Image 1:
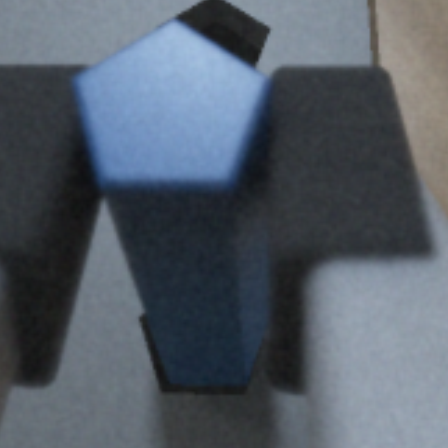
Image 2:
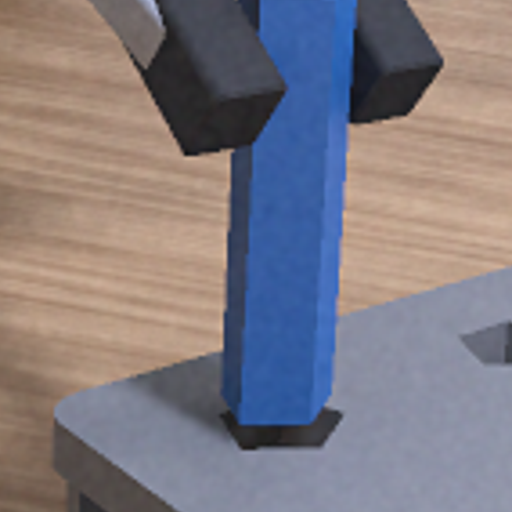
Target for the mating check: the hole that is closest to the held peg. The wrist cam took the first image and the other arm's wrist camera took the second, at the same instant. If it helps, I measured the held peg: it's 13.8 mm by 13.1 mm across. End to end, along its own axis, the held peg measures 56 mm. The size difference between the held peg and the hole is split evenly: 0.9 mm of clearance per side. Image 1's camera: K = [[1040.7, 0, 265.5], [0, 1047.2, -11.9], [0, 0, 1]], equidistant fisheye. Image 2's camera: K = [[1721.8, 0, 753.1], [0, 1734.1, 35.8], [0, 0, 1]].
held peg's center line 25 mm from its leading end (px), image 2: (286, 220)
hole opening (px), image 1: (204, 338)
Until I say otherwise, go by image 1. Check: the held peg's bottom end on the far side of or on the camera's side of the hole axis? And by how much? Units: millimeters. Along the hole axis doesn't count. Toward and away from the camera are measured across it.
camera's side, 0.6 mm
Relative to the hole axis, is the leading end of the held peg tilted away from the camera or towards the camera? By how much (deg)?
0 degrees
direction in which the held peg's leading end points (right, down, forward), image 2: [-0.12, 0.96, 0.24]
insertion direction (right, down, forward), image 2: [-0.12, 0.96, 0.24]
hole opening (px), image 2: (282, 423)
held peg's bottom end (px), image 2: (276, 405)
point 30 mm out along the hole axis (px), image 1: (186, 248)
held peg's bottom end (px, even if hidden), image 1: (209, 336)
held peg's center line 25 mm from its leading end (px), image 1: (196, 262)
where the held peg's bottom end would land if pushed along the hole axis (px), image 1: (210, 342)
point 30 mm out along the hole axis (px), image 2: (294, 201)
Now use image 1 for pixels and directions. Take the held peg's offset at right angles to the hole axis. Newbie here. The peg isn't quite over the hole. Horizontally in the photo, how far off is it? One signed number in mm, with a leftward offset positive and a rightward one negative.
-0.6 mm
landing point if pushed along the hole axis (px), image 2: (275, 423)
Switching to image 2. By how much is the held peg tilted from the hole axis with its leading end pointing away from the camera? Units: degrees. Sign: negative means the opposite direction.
0
